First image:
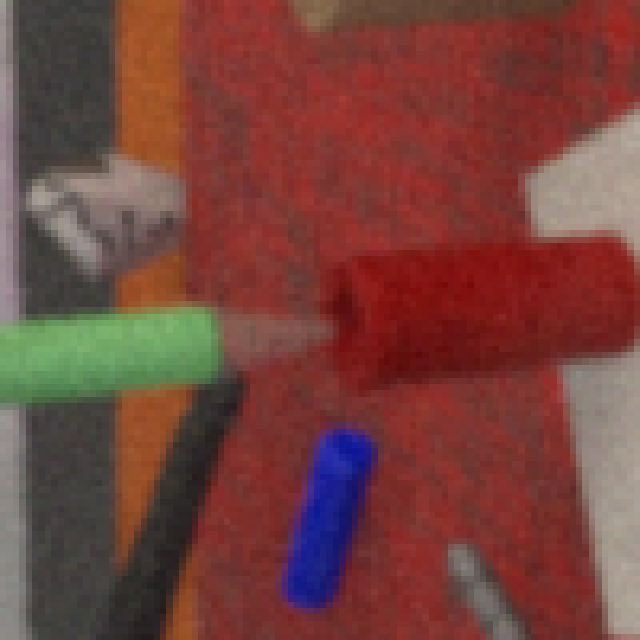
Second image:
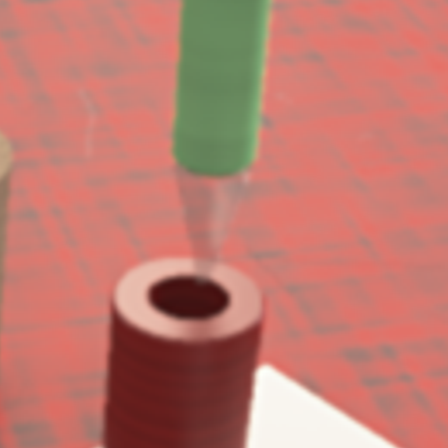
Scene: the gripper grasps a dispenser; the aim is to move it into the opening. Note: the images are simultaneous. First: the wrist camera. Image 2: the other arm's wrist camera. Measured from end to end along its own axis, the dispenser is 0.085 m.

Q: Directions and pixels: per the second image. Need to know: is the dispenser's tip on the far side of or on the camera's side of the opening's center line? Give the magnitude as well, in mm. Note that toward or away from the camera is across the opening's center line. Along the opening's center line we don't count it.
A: 1 mm to the far side
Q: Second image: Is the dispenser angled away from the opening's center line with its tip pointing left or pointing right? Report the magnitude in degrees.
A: 1 deg right
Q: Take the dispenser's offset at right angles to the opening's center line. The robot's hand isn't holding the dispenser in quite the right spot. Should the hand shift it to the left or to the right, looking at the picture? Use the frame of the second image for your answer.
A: It should shift it to the left.
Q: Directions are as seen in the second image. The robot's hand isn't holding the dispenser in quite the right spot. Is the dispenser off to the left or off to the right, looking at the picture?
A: It's off to the right.
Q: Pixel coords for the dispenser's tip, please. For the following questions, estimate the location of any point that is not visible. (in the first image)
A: (333, 330)
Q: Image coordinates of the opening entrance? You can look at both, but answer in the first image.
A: (345, 326)
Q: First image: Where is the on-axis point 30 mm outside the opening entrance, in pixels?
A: (104, 355)
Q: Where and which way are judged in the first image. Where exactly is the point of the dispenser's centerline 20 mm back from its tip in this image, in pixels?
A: (173, 348)
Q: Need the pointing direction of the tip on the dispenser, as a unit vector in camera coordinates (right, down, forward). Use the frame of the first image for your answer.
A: [0.89, -0.08, 0.44]
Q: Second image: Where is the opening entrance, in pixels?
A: (188, 297)
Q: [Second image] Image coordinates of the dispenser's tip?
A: (203, 278)
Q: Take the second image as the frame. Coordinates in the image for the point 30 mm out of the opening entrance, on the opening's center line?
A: (212, 54)
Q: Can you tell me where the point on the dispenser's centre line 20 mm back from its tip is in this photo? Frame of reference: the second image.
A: (216, 119)
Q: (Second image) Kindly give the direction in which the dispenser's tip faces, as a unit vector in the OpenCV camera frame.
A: [0.05, 0.78, 0.63]
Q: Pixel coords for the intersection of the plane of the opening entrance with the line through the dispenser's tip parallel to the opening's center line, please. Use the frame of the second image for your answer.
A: (201, 295)
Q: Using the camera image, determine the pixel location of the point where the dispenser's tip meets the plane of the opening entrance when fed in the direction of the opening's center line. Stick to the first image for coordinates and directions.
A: (350, 328)
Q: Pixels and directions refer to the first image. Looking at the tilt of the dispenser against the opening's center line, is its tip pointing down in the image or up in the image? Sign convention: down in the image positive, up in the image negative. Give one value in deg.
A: +1
